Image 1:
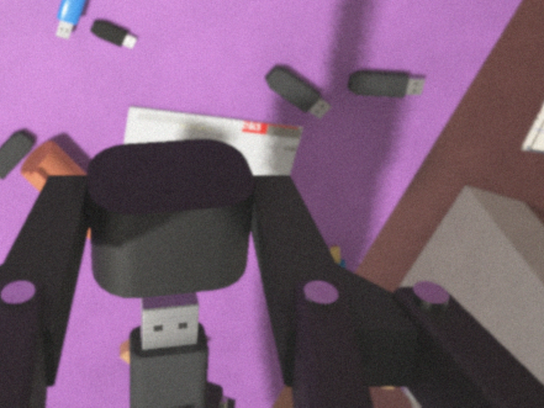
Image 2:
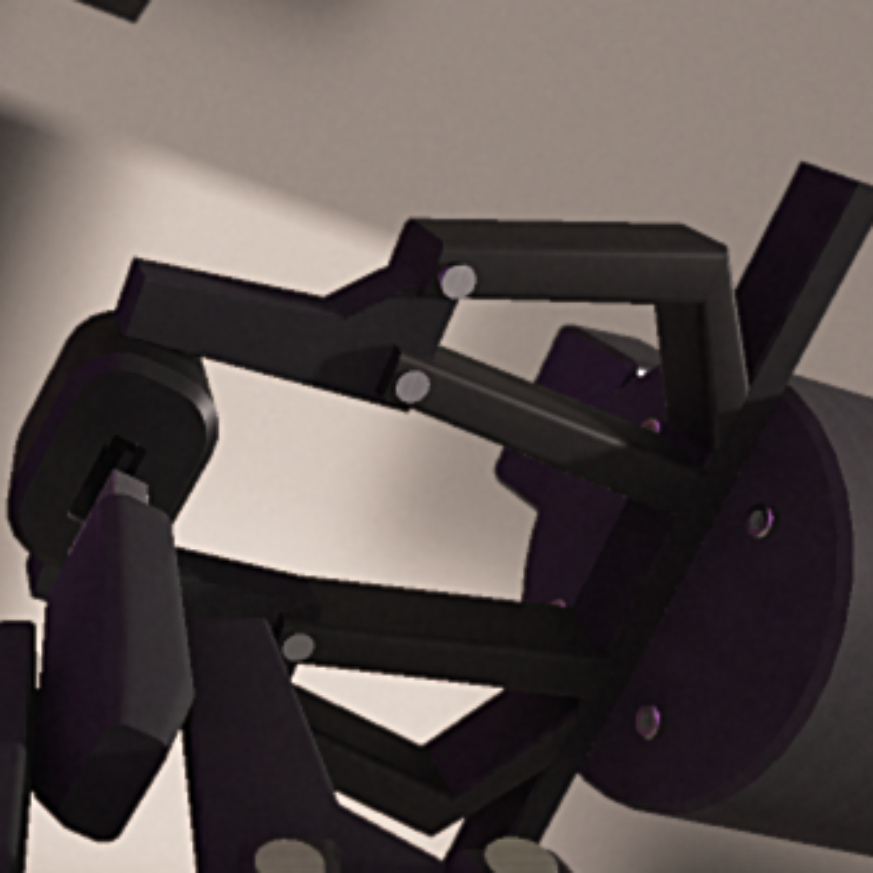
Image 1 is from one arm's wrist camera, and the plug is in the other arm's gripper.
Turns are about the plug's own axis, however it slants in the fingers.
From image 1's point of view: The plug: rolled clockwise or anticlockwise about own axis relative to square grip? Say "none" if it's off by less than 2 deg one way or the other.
Anticlockwise
